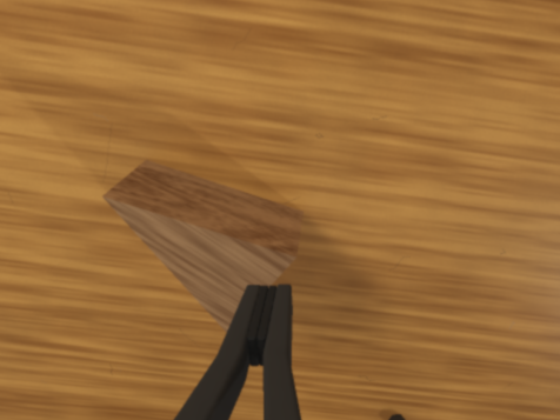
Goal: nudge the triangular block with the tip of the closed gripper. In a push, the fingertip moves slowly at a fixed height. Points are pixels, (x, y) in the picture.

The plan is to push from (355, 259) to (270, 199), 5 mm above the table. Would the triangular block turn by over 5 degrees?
Yes.
